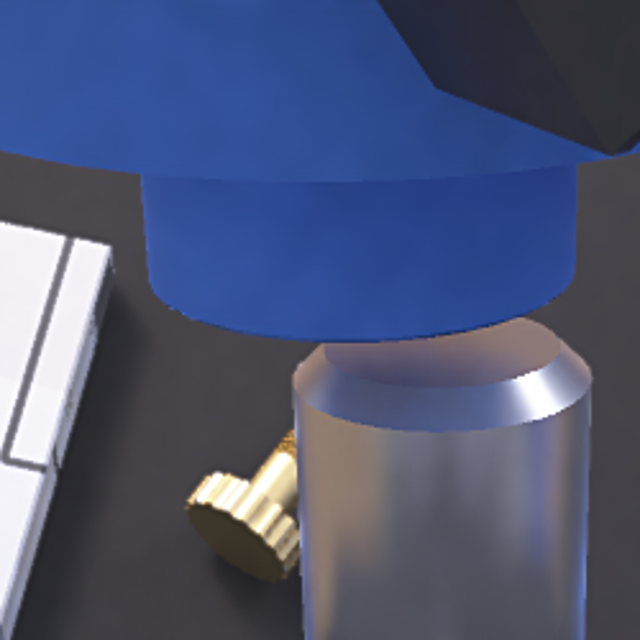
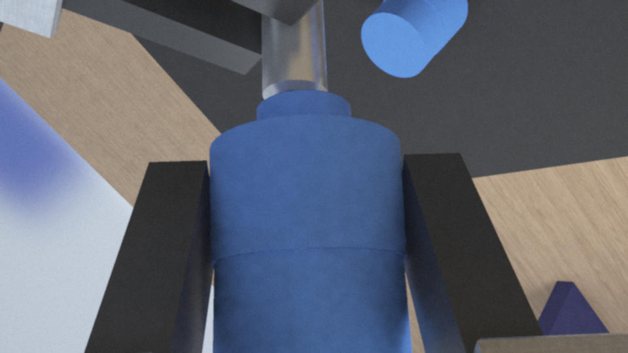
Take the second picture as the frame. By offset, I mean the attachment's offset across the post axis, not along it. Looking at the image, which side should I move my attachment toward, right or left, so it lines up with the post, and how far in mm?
Left, 2.0 mm
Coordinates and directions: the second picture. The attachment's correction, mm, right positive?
-2.0 mm
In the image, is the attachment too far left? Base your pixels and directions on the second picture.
No
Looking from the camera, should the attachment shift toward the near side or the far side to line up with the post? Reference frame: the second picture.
Far side
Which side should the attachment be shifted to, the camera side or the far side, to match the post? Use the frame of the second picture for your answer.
The far side, 3.9 mm.
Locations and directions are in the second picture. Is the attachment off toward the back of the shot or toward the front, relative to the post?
Toward the front
